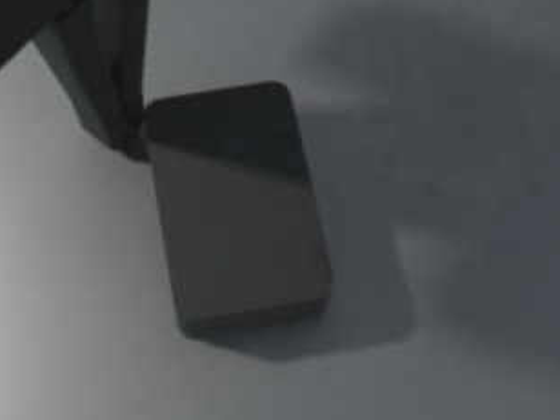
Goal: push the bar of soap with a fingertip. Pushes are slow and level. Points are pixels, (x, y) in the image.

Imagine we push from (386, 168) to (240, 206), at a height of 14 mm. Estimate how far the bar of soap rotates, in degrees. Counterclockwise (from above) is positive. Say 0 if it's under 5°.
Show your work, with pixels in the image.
In the image, it goes mostly left.
The center of mass is at (234, 207).
The push's line passes through the center of mass.
Pushing left, through the center of mass, slides it with almost no turn.
Answer: 0
